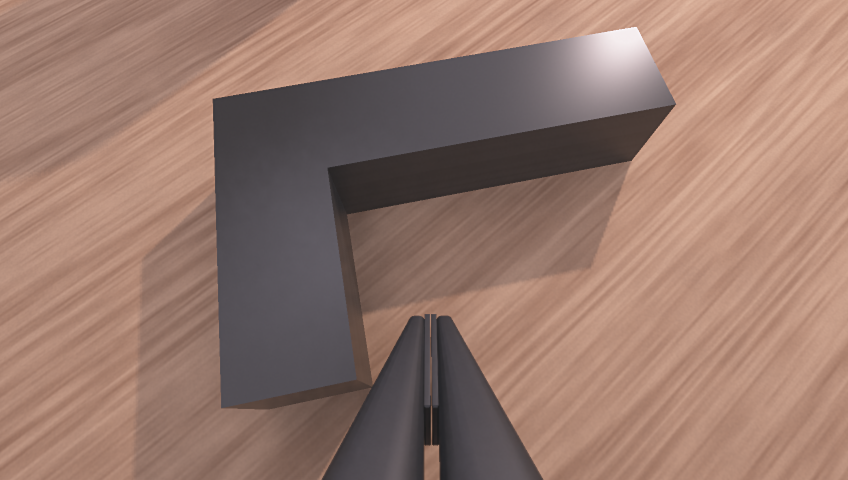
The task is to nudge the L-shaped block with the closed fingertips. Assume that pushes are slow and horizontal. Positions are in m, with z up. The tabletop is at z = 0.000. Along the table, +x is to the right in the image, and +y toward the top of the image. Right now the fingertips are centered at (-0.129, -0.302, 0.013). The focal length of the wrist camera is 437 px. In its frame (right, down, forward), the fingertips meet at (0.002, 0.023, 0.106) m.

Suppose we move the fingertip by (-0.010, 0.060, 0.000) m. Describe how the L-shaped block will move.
It slides along with almost no turn.

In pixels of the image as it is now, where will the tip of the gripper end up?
(393, 128)
